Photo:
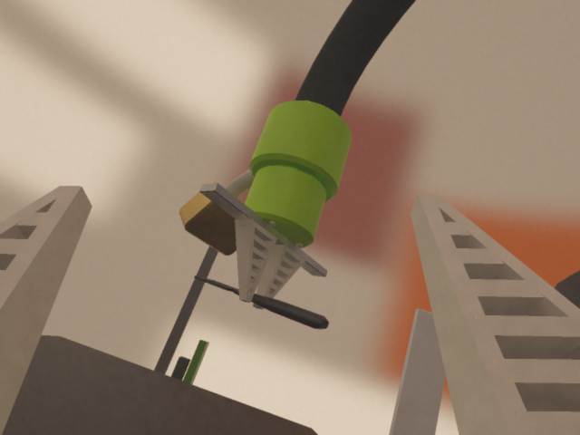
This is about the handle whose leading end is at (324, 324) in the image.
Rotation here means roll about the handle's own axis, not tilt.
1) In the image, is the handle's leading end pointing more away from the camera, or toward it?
Toward
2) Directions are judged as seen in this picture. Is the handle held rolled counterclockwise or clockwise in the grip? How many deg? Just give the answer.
Counterclockwise, 11°
